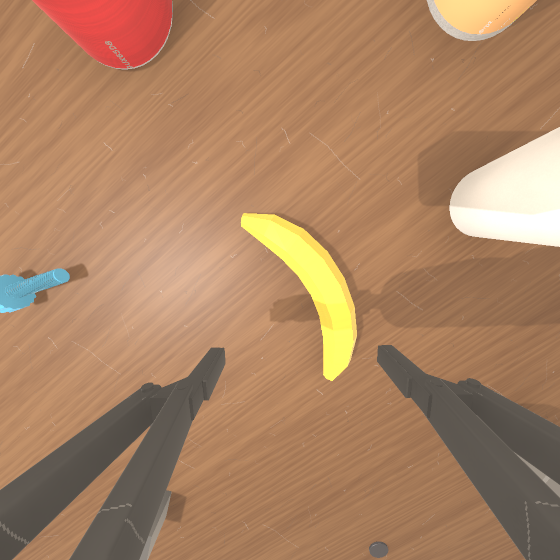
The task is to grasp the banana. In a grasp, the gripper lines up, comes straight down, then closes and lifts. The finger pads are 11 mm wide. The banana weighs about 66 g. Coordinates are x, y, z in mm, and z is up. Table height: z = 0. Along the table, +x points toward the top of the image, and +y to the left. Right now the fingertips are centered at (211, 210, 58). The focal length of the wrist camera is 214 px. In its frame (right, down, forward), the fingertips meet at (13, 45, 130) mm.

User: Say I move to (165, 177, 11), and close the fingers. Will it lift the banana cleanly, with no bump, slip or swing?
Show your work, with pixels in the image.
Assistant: Open fingertips: (279, 376) and (386, 375)
Their height above the table: 11 mm
Way in: clear.
The fingers overlap it by 4 mm from their tips.
They meet a corner or a slope.
That's too steep for friction to hold.
Answer: No
